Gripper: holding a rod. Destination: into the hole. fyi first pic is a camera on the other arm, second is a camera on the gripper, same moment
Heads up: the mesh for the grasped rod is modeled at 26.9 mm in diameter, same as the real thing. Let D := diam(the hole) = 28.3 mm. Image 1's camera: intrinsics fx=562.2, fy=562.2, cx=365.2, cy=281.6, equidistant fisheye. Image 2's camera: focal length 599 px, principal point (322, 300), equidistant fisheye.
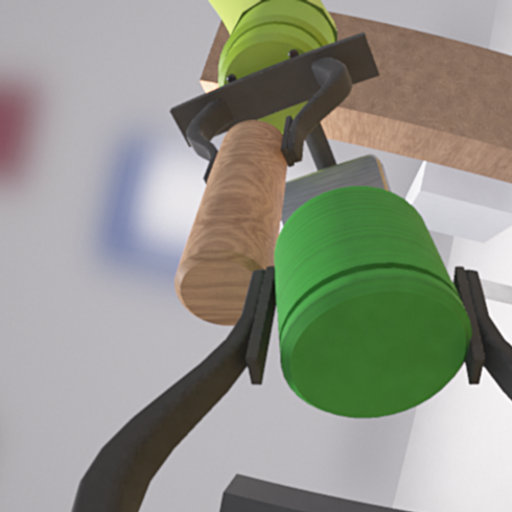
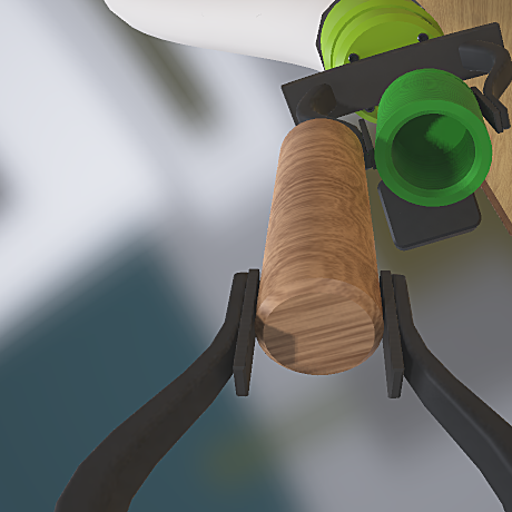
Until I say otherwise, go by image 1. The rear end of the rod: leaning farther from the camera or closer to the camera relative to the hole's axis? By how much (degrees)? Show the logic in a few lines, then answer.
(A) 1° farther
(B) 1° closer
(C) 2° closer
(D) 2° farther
Tip at (222, 294)
50 mm back along its center line: (243, 197)
If it were straight, that would be at (229, 202)
The difference has a component of 4.3 px closer to the camera
At about 2.6 px/mm, that's 4.3 / 2.6 = 1.7 mm
Its rear end leans asin(1.7 / 50) = 2° that way, so its tip points farther from the camera
=> C
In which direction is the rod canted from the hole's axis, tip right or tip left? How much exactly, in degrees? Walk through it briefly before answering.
Tip at (222, 294)
50 mm back along its center line: (243, 197)
If it were straight, that would be at (229, 202)
The difference has a component of 14.6 px right
At about 2.93 px/mm, that's 14.6 / 2.93 = 5.0 mm
Its rear end leans asin(5.0 / 50) = 6° that way, so its tip points left
=> 6° left
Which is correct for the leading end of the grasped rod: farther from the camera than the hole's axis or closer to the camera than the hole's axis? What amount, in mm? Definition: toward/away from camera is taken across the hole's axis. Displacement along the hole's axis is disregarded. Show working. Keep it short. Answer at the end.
Tip at (222, 294), hole at (353, 256)
Gap along the axis ≈ 4.7 mm
Pushed straight in, it lands at (221, 305)
Its miss has a component of 39.9 px farther from the camera
Scale that way ≈ 3.17 px/mm
Offset = 39.9 / 3.17 = 12.6 mm
=> 12.6 mm farther
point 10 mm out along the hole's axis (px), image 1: (348, 234)
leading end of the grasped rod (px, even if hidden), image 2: (321, 154)
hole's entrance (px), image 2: (433, 155)
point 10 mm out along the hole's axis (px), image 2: (435, 168)
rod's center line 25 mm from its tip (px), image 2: (320, 190)
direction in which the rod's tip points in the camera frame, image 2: [0.00, -0.63, 0.78]
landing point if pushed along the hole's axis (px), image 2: (323, 148)
